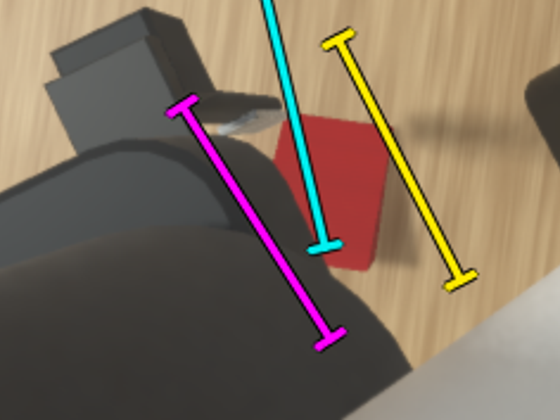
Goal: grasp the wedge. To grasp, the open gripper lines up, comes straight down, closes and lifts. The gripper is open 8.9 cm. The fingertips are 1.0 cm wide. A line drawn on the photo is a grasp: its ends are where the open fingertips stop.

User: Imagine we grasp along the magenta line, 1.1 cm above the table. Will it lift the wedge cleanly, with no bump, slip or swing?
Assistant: No
